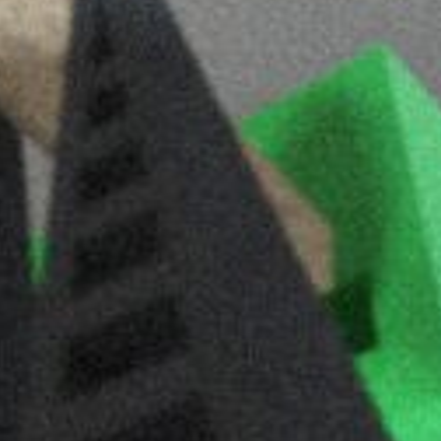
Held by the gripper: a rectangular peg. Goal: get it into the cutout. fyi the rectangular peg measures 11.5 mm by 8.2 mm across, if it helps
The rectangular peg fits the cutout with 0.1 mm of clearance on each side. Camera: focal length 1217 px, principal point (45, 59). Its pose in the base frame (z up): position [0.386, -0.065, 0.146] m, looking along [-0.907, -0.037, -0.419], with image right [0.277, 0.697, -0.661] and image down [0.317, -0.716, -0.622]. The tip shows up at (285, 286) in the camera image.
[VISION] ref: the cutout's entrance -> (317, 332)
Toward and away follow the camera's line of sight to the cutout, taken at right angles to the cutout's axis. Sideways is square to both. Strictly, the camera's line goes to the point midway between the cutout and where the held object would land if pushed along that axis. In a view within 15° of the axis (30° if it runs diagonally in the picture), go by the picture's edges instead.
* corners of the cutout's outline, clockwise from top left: (263, 321), (365, 273), (377, 344), (269, 391)
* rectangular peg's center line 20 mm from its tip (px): (148, 146)
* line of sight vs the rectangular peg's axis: 58°
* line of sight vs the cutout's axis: 48°
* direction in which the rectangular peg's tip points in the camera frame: [0.67, 0.69, 0.28]
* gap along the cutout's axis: 5 mm
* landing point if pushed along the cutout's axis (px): (315, 315)
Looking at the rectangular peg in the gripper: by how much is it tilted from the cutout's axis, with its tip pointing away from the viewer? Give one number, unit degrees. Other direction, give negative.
-8
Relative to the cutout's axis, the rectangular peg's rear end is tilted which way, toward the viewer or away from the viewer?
away
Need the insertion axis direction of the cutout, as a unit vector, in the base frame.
[0.00, 0.00, -1.00]
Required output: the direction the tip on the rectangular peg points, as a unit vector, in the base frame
[0.15, -0.03, -0.99]
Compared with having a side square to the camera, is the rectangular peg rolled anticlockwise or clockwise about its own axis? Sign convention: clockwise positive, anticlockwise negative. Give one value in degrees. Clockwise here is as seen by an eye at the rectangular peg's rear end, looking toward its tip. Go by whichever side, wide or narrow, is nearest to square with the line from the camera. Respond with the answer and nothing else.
28
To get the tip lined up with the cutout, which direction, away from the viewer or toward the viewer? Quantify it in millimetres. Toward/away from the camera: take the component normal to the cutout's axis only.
2 mm toward
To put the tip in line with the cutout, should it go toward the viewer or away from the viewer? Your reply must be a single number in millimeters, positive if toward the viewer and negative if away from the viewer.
2
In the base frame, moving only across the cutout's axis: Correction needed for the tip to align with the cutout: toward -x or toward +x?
+x
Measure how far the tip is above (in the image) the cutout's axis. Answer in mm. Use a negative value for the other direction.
1
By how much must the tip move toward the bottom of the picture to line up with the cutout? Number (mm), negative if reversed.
1
